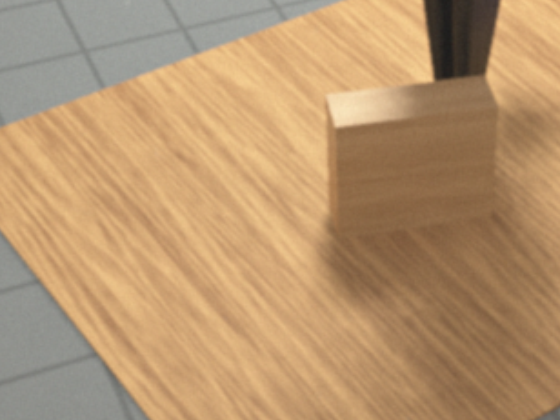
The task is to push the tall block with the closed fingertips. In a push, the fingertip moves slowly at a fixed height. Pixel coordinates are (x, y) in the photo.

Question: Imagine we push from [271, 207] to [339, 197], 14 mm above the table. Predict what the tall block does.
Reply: It slides along with almost no turn.

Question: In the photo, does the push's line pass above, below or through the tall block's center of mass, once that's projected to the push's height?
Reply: Through it
